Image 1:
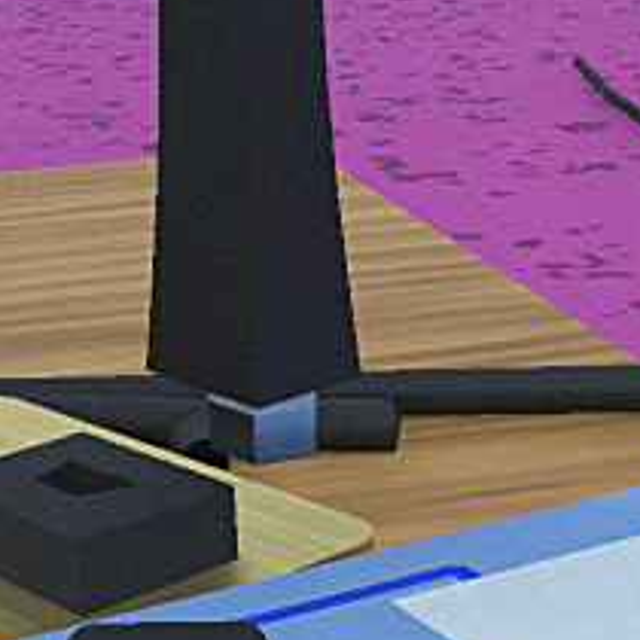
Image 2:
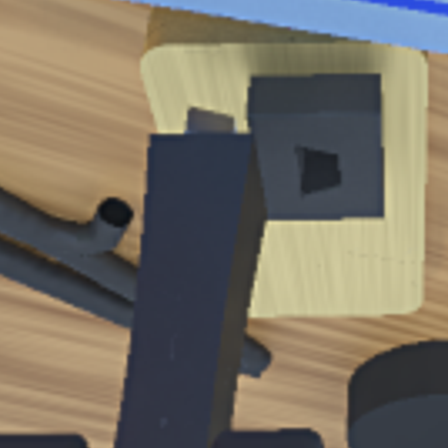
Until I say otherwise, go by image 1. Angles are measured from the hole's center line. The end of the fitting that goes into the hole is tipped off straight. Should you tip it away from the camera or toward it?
toward
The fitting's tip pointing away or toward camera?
away
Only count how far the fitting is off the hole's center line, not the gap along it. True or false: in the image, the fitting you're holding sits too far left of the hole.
False
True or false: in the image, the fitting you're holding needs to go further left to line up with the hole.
True
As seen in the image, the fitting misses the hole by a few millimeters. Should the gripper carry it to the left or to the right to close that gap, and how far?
To the left, 15.1 mm
